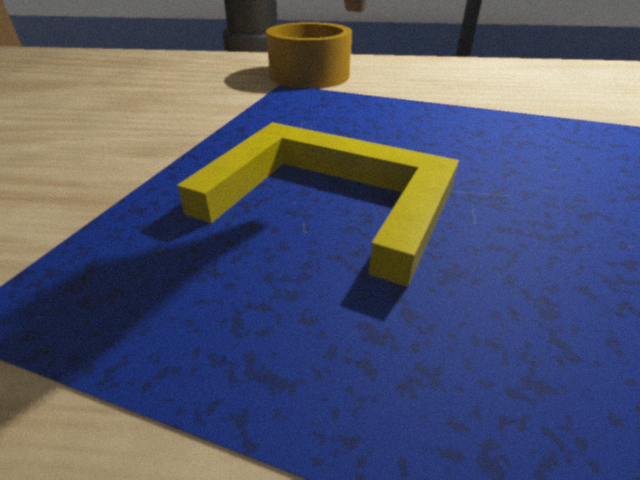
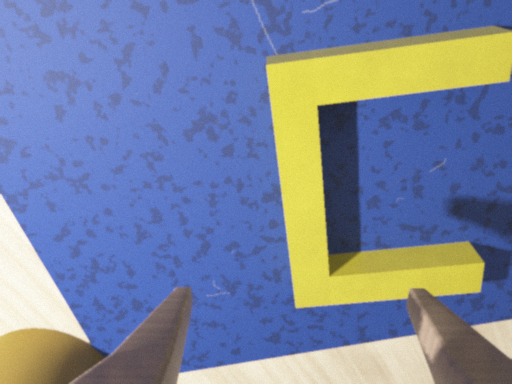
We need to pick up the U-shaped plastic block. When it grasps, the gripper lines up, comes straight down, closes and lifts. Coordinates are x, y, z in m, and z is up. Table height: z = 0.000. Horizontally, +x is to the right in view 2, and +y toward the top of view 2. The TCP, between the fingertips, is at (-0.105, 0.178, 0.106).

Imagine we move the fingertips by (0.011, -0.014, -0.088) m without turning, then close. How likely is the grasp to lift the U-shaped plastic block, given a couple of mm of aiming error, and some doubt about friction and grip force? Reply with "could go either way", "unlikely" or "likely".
could go either way
